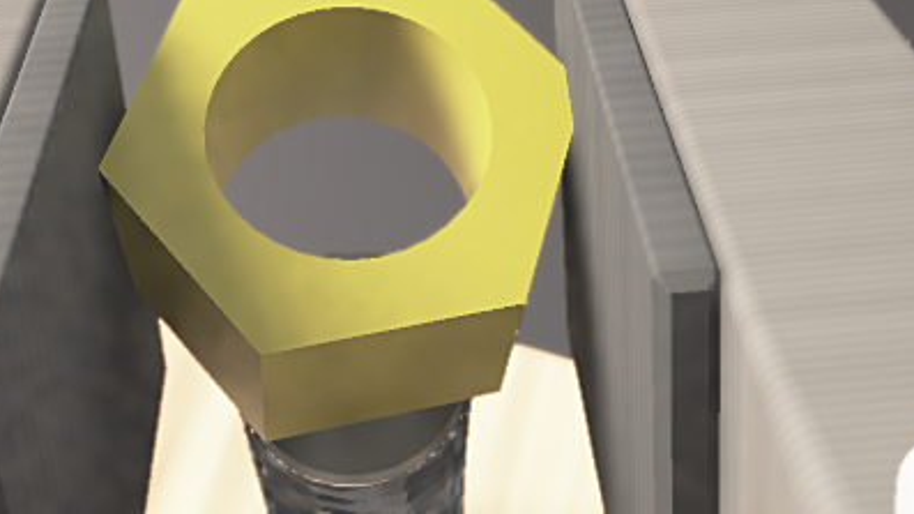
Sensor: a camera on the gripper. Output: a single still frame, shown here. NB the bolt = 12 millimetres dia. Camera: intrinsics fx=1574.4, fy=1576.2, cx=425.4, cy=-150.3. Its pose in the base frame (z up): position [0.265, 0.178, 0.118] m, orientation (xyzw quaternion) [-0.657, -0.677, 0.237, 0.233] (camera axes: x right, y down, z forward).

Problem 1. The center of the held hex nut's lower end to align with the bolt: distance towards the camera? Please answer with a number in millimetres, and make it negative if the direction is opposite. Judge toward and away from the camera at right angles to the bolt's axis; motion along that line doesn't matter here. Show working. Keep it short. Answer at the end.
Bottom at (343, 230), bolt at (354, 359)
Gap along the axis ≈ 2.0 mm
Pushed straight on, it lands at (345, 247)
Its miss has a component of 113.0 px farther from the camera
Scale that way ≈ 19.32 px/mm
Offset = 113.0 / 19.32 = 5.8 mm
So: +5.8
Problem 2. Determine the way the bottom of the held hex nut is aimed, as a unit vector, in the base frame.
[0.02, -0.06, -1.00]
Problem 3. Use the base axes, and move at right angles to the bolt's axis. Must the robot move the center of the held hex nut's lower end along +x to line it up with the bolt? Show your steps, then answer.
Move right ≈ 0.0 mm, along [-0.14, 0.99, 0.00]
Move farther from the camera ≈ -5.8 mm, along [-0.99, -0.14, 0.00]
x: 0.0 × -0.14 + -5.8 × -0.99 = 5.7 mm
So: yes
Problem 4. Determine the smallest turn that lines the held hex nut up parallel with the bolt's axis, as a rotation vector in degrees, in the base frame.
[3, 1, 0]
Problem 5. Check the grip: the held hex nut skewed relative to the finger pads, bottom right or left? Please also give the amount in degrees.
6 deg left
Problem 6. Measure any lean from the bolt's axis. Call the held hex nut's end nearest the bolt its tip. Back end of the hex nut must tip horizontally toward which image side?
Left
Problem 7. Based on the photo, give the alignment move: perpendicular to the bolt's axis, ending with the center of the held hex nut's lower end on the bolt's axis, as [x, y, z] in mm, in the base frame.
[5.8, 0.8, 0.0]
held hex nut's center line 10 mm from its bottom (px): (348, 128)
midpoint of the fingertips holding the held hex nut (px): (349, 158)
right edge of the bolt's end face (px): (472, 347)
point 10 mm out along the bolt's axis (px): (347, 273)
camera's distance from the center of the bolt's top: 8.0 cm
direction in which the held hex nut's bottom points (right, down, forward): [-0.06, 0.64, 0.77]
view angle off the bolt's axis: 21 deg
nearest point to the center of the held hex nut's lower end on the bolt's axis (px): (352, 344)
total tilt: 4 deg
